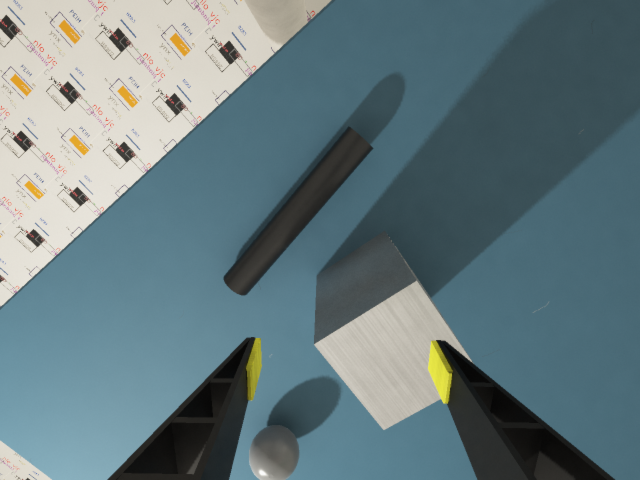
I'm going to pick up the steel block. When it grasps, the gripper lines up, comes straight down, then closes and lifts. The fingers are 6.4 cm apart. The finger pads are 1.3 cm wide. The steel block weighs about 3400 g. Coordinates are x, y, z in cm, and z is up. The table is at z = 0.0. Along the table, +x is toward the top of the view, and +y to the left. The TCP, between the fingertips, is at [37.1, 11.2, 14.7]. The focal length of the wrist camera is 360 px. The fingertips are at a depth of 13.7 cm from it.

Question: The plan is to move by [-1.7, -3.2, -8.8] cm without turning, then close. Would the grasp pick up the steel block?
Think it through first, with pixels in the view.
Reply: Open fingertips: [336, 293] and [438, 294]
Their height above the table: 5.9 cm
Way in: a finger hits the steel block at [336, 333].
Answer: No
